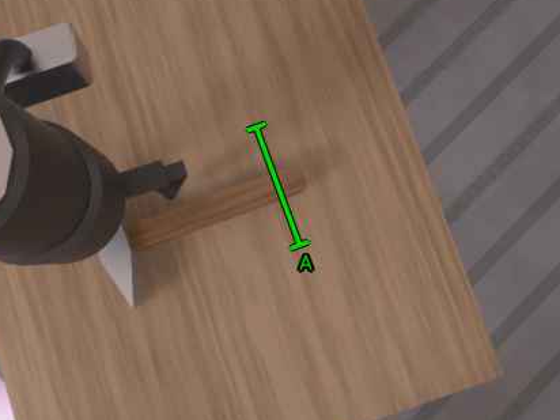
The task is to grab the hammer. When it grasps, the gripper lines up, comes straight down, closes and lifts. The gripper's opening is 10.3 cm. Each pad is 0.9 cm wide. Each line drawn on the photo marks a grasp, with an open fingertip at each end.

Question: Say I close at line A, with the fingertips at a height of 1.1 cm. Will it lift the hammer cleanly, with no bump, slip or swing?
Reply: No
